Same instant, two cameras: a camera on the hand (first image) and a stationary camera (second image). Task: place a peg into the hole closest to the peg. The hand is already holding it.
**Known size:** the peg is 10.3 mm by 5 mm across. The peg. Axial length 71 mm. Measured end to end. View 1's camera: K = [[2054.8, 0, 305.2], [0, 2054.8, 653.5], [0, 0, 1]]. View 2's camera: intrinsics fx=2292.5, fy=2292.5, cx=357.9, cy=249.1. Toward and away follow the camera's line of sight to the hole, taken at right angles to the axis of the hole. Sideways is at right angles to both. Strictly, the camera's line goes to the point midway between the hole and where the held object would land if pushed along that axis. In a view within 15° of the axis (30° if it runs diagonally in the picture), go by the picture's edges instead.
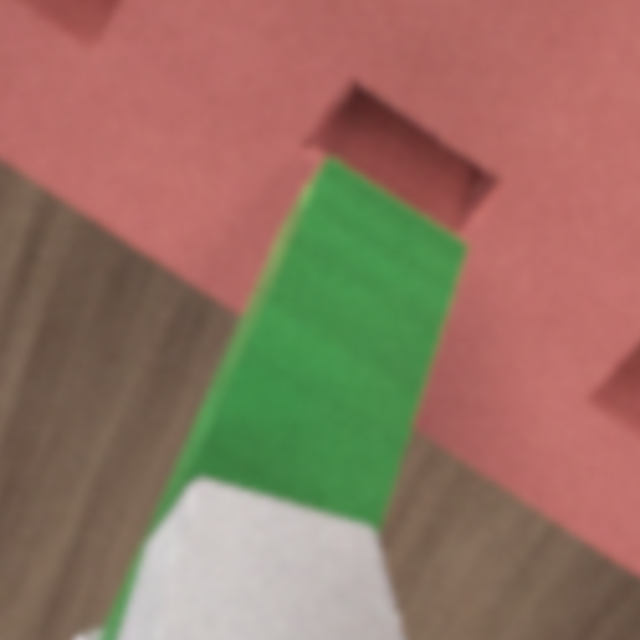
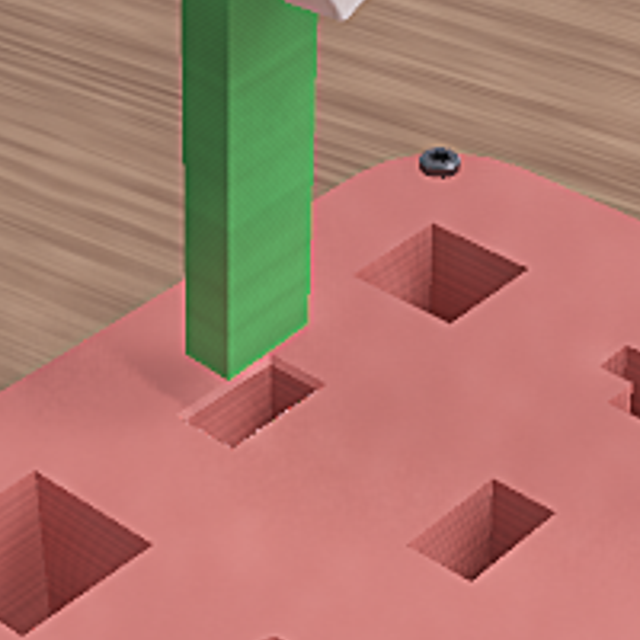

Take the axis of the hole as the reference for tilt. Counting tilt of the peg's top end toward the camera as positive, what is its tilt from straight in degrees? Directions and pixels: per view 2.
5°
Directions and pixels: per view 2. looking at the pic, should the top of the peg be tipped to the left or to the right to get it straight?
left
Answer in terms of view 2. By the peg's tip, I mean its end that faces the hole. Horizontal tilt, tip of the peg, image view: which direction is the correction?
Right
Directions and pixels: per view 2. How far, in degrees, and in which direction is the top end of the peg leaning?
2° to the right
